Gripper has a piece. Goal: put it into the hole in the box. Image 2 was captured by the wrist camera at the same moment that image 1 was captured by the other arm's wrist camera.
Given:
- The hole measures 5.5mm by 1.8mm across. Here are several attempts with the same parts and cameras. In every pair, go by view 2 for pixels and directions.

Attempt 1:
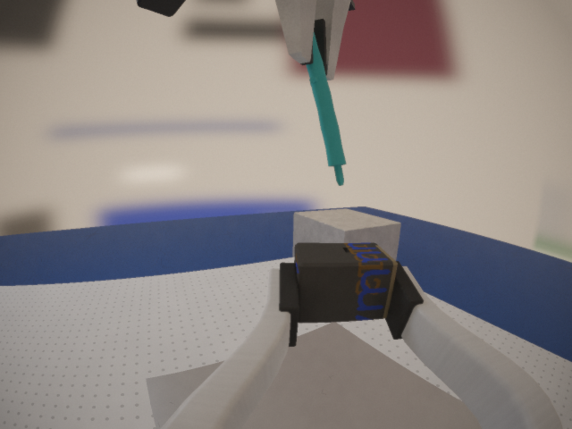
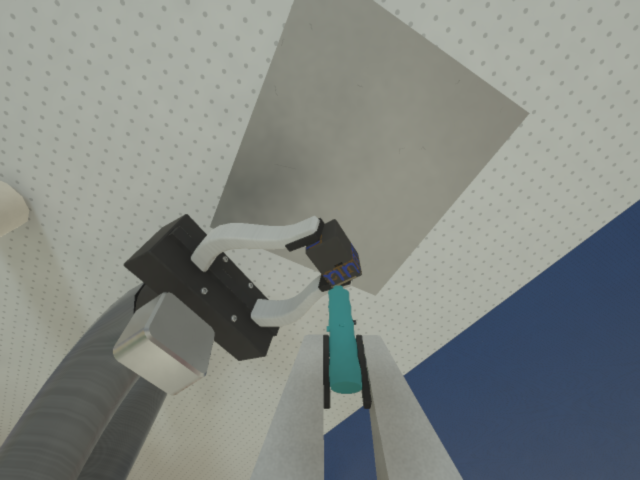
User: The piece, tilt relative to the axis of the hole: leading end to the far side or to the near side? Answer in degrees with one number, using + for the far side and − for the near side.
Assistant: 12.7
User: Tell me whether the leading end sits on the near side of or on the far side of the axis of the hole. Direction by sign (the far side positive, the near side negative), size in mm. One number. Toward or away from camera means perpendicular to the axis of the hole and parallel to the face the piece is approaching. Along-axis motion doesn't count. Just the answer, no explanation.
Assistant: -3.2

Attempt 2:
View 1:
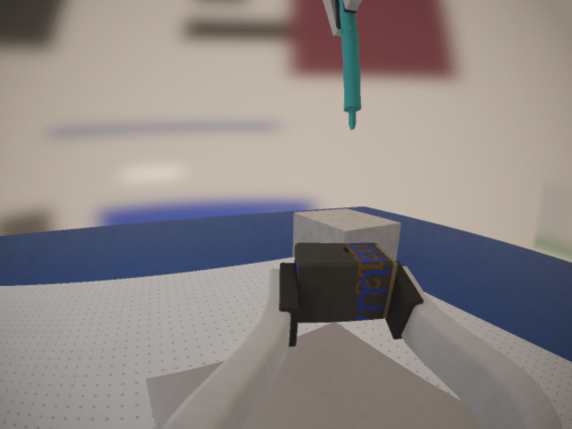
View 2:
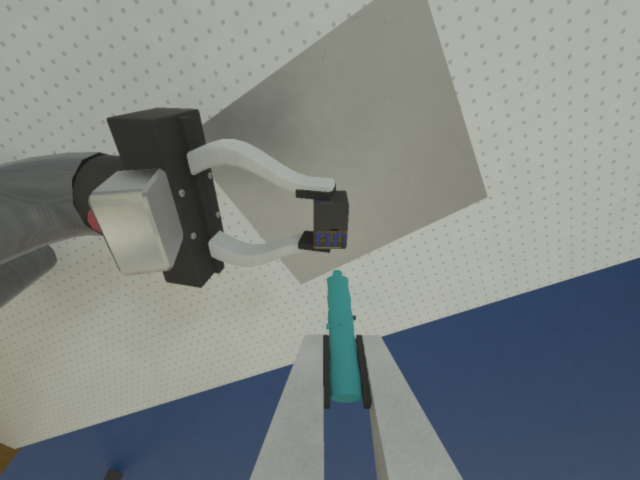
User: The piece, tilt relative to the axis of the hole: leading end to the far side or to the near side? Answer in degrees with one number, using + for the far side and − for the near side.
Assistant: 0.0
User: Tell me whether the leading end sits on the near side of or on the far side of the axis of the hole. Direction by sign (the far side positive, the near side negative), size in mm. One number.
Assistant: 0.0
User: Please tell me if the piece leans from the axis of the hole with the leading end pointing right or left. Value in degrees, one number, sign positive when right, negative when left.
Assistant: 0.0

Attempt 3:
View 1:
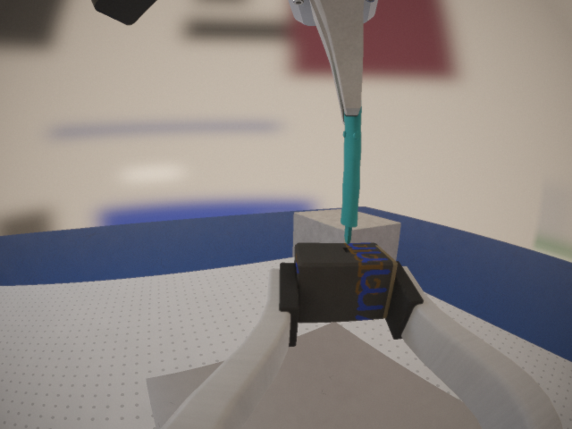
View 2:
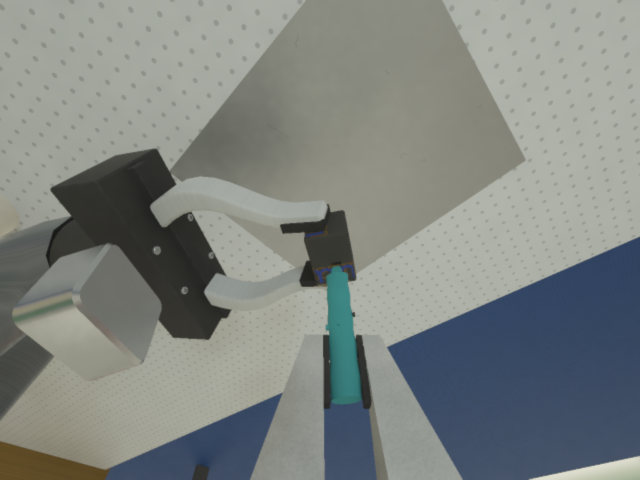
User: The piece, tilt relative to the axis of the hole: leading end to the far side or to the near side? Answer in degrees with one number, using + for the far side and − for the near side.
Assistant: 0.0
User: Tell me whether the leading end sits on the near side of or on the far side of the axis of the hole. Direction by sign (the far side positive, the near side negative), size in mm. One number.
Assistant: 0.0
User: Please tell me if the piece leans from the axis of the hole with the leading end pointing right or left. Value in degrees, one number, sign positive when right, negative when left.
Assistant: 0.2
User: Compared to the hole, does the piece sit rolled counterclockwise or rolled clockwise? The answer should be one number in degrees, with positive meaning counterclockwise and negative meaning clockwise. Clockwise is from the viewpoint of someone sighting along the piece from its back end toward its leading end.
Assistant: 0.0

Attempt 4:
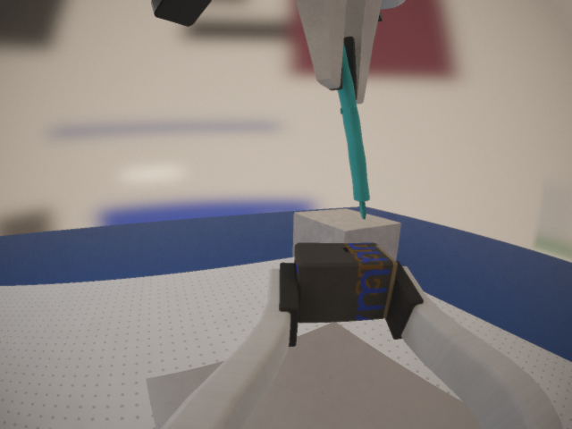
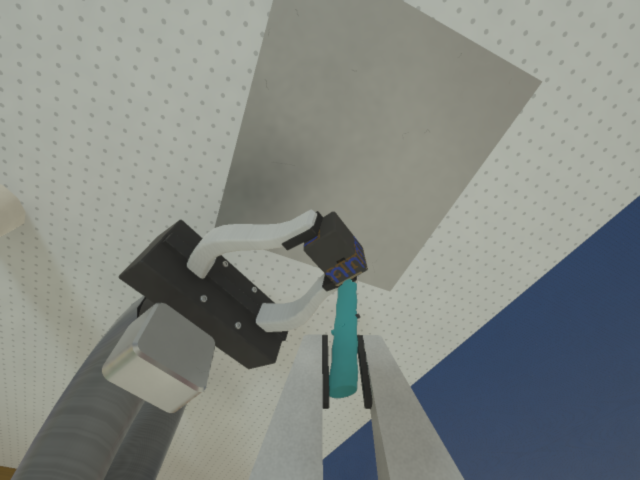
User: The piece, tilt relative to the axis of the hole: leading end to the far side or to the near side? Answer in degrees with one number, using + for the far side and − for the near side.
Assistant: 8.5
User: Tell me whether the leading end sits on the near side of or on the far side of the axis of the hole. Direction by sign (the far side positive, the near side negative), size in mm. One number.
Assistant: 4.9
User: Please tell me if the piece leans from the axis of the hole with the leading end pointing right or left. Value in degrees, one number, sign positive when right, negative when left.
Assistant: 5.1
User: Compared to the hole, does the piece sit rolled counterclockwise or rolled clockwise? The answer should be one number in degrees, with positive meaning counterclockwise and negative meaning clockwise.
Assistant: -6.3

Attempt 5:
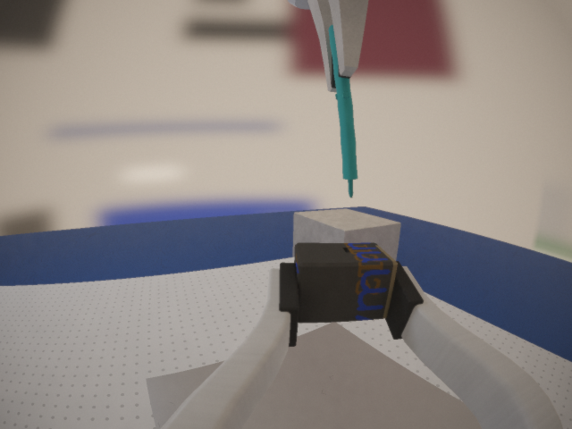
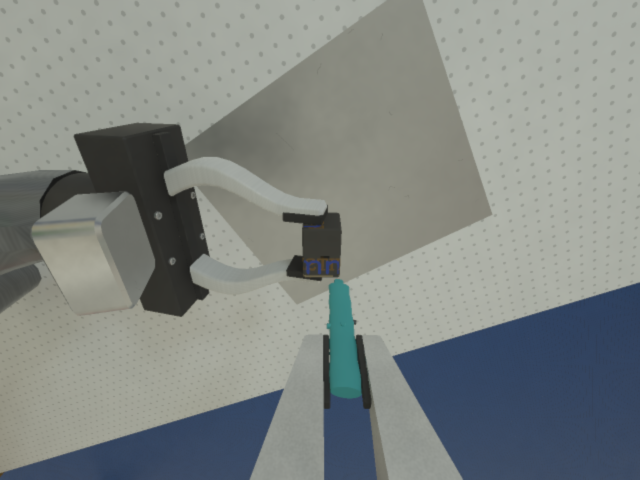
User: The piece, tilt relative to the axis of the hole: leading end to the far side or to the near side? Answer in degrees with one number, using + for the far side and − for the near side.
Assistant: 5.3
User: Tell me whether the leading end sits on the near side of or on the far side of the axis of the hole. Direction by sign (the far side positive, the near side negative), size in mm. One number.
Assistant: 2.7
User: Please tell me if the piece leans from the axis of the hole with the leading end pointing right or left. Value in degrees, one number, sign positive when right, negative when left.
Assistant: 0.5
